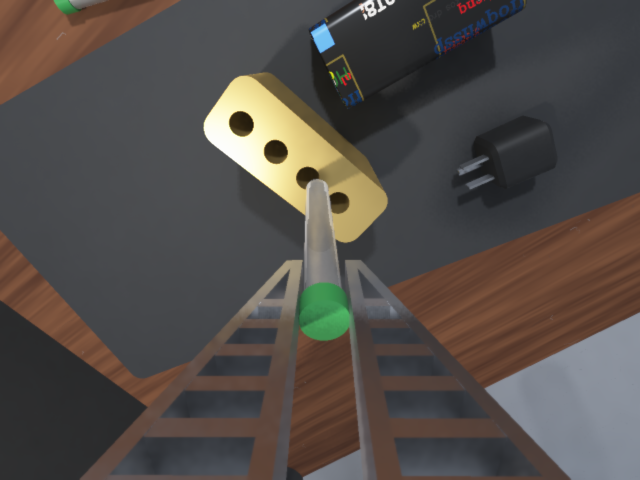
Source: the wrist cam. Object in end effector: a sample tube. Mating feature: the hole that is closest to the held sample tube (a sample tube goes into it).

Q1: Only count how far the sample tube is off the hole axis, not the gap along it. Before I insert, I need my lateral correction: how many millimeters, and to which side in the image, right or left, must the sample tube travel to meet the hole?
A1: 4.4 mm, left
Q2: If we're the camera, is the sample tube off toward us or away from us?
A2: away from us
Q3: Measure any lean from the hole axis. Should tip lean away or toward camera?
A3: away
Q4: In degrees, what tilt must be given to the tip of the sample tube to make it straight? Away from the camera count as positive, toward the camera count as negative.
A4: +2.2°
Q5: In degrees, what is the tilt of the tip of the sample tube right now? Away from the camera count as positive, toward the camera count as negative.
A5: -2.2°
